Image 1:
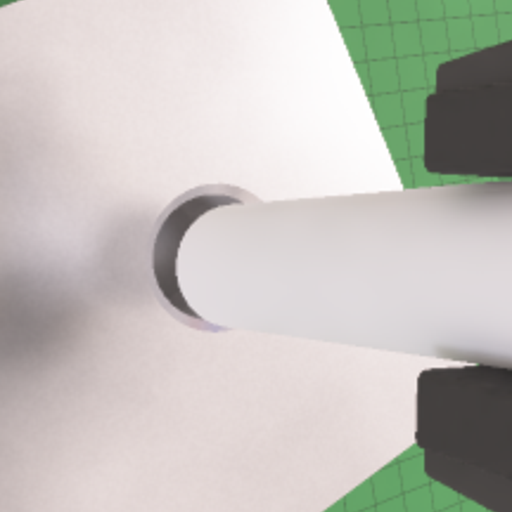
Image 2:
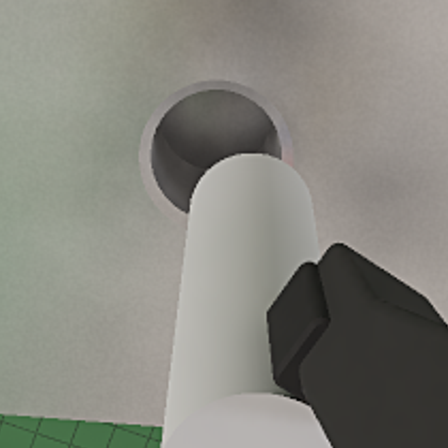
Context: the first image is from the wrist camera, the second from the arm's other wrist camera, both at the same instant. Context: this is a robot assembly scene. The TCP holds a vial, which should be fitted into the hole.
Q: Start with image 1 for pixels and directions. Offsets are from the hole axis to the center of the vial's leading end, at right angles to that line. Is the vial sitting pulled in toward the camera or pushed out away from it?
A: Pulled in toward the camera, 6.4 mm.
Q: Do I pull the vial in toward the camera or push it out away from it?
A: Push it out away from the camera, 6.4 mm.
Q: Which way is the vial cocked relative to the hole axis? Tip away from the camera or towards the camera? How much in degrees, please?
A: 0 degrees
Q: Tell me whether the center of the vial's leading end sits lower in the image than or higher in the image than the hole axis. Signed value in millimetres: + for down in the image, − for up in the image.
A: 1.1
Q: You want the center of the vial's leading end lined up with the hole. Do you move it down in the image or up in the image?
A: Up
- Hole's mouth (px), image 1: [218, 257]
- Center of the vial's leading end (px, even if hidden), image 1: [233, 265]
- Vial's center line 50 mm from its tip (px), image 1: [404, 270]
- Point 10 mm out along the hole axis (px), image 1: [242, 260]
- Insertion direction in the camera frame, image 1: [-0.58, -0.04, 0.81]
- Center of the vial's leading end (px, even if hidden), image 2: [251, 211]
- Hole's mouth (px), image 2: [216, 159]
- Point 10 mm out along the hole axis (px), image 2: [216, 174]
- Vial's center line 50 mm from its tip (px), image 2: [253, 341]
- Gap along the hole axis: 20.7 mm
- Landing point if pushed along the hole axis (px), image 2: [247, 178]
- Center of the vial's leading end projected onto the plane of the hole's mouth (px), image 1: [184, 259]
